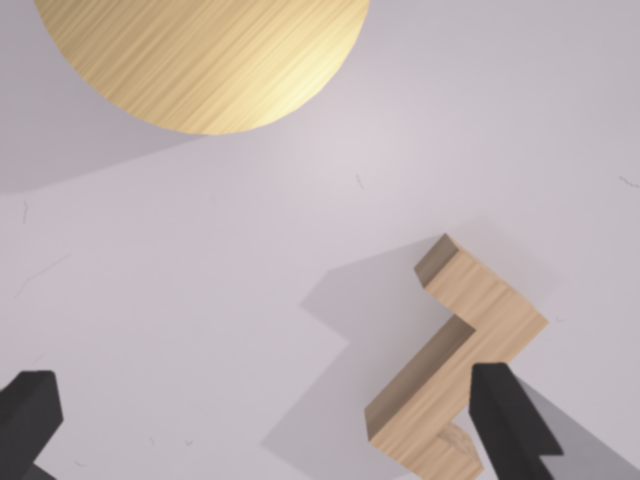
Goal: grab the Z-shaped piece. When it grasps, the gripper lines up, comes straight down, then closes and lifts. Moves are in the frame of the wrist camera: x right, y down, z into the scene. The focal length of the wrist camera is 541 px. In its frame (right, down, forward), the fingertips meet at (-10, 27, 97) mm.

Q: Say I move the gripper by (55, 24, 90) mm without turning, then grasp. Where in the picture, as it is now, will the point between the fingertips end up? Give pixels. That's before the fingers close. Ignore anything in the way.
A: (451, 388)

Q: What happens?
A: It's held firmly, and lifts cleanly.

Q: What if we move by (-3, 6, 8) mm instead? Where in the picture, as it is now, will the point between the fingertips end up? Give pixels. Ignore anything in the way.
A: (253, 411)

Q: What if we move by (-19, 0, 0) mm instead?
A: (156, 392)
